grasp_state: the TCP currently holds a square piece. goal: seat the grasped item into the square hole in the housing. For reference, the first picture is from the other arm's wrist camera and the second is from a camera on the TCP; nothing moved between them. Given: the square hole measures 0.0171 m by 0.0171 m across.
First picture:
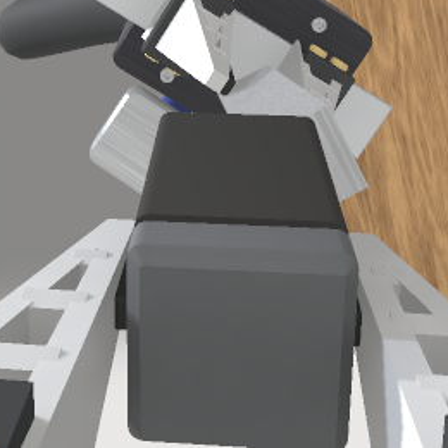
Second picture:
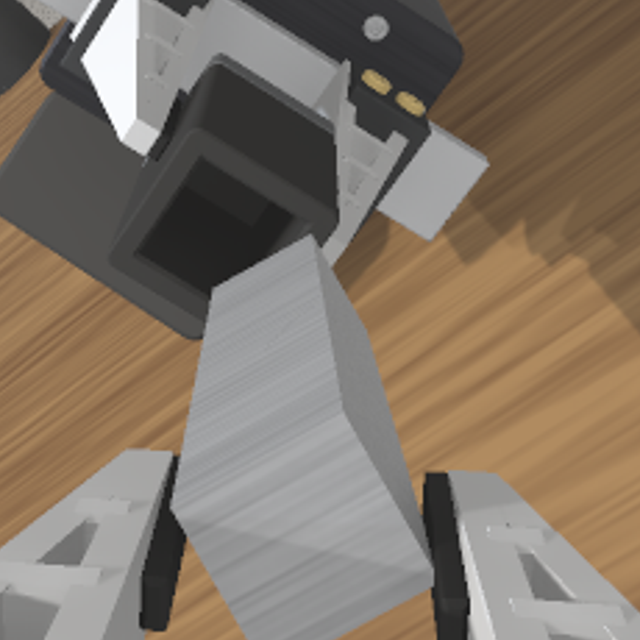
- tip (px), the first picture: [308, 166]
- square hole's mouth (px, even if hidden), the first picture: [235, 185]
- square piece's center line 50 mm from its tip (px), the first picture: [265, 116]
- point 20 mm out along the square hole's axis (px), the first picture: [234, 136]
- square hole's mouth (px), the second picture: [221, 240]
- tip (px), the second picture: [290, 309]
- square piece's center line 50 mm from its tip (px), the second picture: [299, 449]
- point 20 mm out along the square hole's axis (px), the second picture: [208, 307]
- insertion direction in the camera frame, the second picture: [0.05, -0.27, 0.96]
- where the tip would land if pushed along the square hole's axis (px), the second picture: [291, 290]
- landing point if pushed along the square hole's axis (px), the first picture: [311, 182]
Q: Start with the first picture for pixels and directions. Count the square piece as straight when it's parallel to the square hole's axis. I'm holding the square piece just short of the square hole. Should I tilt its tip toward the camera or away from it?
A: Away from the camera.
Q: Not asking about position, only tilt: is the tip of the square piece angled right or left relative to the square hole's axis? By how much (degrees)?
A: right, 6.7 degrees
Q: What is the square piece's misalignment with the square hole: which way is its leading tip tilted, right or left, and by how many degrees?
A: Right, 6.7 degrees
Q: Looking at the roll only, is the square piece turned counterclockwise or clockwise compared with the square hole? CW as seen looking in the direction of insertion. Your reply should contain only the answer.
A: clockwise
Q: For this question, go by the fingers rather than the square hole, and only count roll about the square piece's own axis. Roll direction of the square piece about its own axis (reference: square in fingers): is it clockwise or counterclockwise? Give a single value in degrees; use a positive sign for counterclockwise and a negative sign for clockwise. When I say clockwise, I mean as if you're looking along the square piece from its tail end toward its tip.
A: 31.9
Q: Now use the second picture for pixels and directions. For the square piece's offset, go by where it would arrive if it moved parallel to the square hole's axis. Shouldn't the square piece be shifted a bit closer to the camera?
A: Yes
